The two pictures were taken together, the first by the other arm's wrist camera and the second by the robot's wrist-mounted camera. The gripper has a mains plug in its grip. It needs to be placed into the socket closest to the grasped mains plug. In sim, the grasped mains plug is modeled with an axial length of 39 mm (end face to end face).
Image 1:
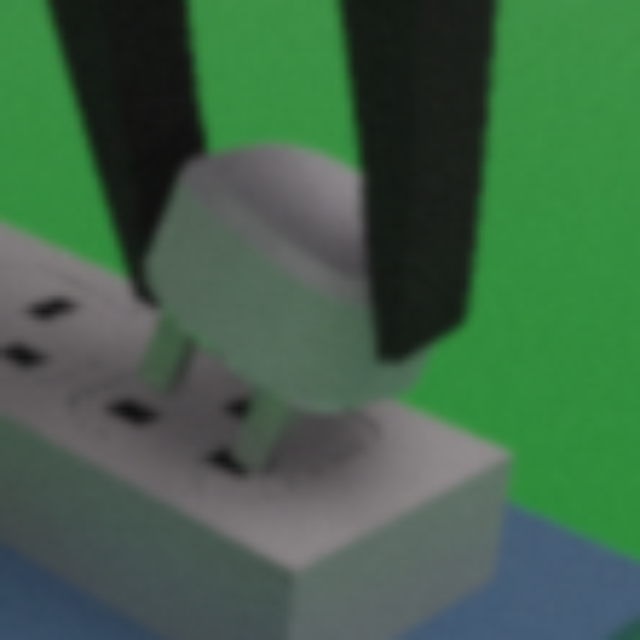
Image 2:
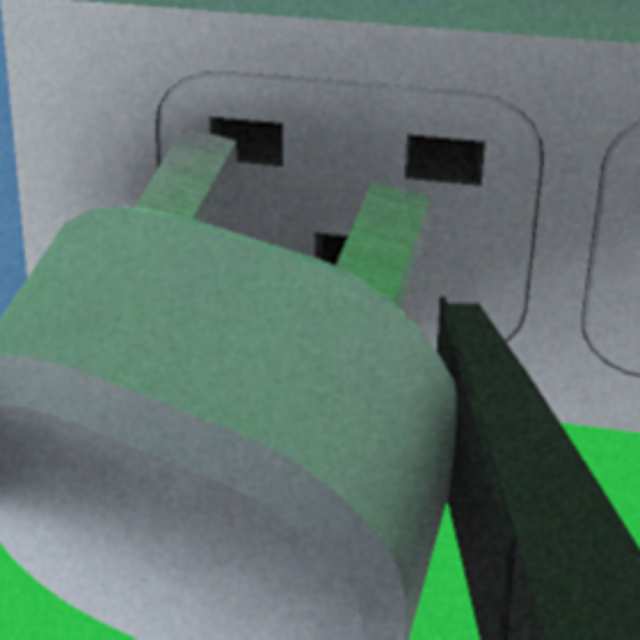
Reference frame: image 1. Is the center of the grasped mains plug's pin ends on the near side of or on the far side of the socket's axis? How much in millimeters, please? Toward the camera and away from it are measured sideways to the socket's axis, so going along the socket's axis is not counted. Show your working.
Image 1: leading end at (242, 413), socket at (222, 419)
Image 2: leading end at (305, 230), socket at (341, 218)
Let g be the gap along the axis, d the offset away from image 1's camera, and s the offset to the right in image 1
s ≈ 3.0 mm
In image 1 it looks 1.1 mm out along the axis: 0.89 g + 0.47 d = 1.1
In image 2 it looks -3.9 mm across the axis (right is positive): 0.68 d - 0.73 s = -3.9
Solving: g = 2.6 mm, d = -2.5 mm
Final answer: near side, 2.5 mm
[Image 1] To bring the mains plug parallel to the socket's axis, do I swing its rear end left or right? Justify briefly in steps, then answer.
Leading end at (242, 413)
30 mm back along its center line: (310, 259)
If it were straight, that would be at (256, 243)
The difference has a component of 54.9 px right
At about 6.49 px/mm, that's 54.9 / 6.49 = 8.5 mm
Its rear end leans asin(8.5 / 30) = 16° that way, so its leading end points left
Final answer: left
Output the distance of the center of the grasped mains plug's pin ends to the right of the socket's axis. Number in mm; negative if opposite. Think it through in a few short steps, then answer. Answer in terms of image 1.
Leading end at (242, 413), socket at (222, 419)
Gap along the axis ≈ 2.6 mm
Pushed straight in, it lands at (241, 427)
Its miss has a component of 18.9 px right
Scale that way ≈ 6.2 px/mm
Offset = 18.9 / 6.2 = 3.0 mm
Final answer: +3.0
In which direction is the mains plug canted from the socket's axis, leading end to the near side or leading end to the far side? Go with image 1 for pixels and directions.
far side
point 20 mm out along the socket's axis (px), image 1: (231, 308)
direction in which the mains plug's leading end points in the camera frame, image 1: [-0.33, 0.83, 0.44]
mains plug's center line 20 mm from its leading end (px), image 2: (237, 378)
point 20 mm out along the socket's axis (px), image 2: (329, 355)
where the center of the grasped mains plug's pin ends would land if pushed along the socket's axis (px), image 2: (307, 215)
